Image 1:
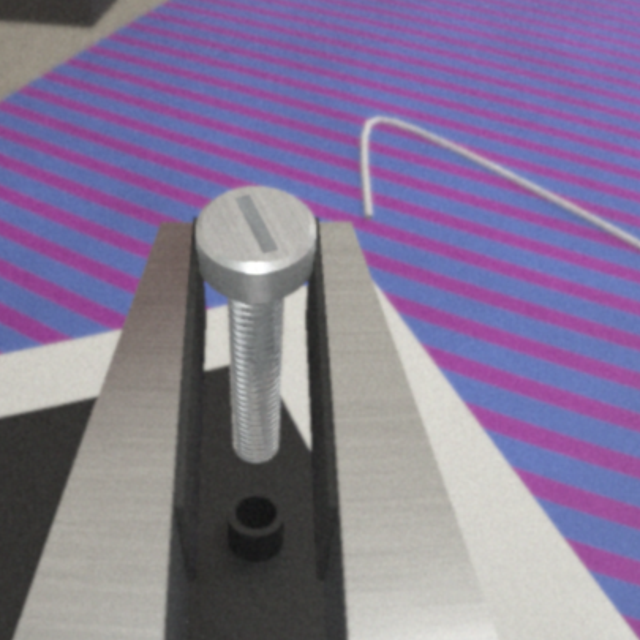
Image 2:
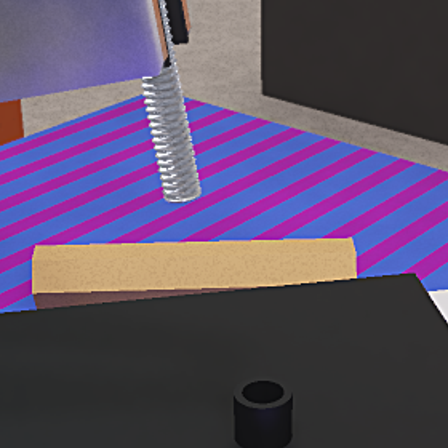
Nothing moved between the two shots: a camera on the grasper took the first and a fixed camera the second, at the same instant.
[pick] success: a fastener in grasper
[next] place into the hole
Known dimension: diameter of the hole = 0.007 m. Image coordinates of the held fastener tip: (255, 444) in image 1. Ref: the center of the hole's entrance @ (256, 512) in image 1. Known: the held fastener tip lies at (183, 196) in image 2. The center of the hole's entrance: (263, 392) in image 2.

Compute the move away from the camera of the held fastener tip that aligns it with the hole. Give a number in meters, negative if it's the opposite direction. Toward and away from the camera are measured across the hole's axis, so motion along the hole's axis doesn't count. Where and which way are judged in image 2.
-0.003
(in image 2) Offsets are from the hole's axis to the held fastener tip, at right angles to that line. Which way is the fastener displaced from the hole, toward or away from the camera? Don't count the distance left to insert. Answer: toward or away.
away
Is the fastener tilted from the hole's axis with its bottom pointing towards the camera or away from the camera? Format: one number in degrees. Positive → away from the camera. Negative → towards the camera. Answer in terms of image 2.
-2
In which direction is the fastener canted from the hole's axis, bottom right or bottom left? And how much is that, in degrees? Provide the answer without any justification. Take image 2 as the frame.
8° right
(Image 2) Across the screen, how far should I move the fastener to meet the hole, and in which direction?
12 mm to the right
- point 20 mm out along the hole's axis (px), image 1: (256, 440)
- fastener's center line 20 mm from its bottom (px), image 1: (255, 356)
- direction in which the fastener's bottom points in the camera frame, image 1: [0.00, 0.78, 0.62]
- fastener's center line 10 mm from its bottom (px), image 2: (171, 135)
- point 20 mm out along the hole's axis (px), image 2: (262, 285)
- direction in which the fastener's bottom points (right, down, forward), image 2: [0.12, 0.89, 0.43]
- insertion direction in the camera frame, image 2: [-0.03, 0.89, 0.45]
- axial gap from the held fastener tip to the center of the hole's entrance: 0.035 m
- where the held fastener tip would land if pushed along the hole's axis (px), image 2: (190, 385)
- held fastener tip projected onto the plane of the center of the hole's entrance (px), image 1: (254, 574)
